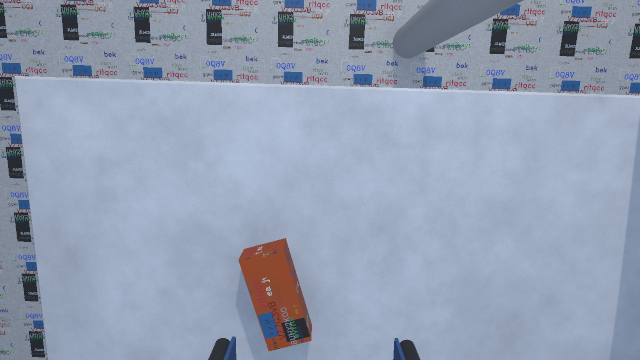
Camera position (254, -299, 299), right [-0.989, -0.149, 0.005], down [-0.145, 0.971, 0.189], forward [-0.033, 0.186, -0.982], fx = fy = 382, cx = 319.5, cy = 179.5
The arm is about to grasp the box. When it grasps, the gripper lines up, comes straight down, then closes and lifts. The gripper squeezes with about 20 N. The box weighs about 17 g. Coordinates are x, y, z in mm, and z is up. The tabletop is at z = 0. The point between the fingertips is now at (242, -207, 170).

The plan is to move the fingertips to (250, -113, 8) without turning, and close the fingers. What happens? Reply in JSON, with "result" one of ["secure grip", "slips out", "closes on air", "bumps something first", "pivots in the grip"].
{"result": "secure grip"}

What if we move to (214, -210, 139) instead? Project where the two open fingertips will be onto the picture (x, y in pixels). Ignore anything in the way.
(311, 315) and (439, 316)

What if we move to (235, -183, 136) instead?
(259, 356) and (383, 357)

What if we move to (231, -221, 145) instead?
(276, 295) and (412, 296)

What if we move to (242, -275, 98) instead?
(279, 155) and (390, 156)

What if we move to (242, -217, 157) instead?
(245, 315) and (391, 316)
